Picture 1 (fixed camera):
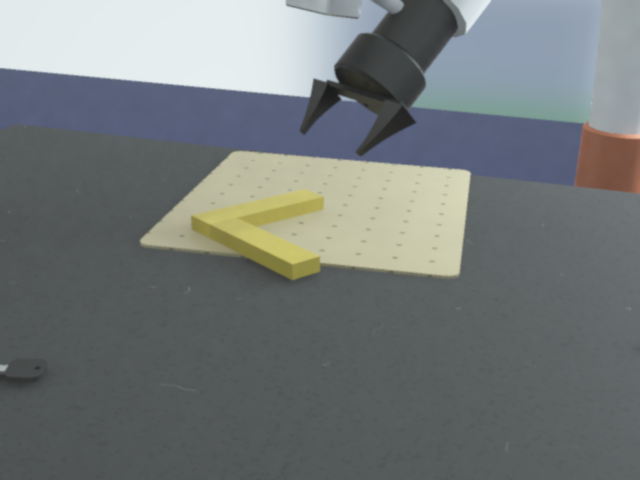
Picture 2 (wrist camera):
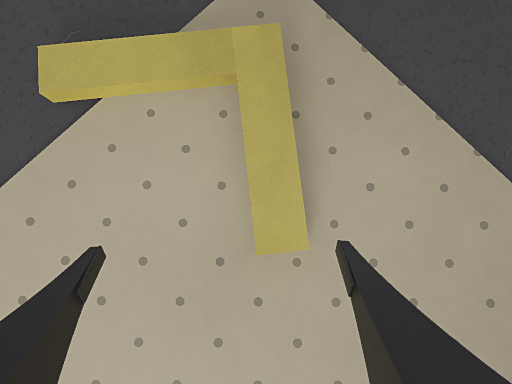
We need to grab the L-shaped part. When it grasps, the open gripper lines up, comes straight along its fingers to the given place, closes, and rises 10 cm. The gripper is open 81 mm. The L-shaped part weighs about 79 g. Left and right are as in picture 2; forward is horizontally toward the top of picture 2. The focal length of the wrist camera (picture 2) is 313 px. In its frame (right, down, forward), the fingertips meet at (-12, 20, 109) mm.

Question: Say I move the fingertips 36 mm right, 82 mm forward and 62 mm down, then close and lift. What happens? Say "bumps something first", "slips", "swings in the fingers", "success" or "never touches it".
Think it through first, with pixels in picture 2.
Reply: Open fingertips: (225, 100) and (364, 98)
Their height above the table: 7 mm
Way in: clear.
The fingers overlap it by 12 mm from their tips.
Width at the pads: 28 mm
Once gripped, the pads press on it about 5° from head-on.
Weight: about 79 g
Center of mass: (208, 103)
The pads can hold that.
Answer: success

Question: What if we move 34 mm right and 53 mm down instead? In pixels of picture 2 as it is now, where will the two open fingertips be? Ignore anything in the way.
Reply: (218, 245) and (374, 241)

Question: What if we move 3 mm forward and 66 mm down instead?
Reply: (160, 238) and (304, 234)

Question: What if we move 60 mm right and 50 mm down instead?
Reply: (269, 244) and (427, 241)

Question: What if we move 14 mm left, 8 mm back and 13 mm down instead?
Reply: (83, 269) and (292, 264)
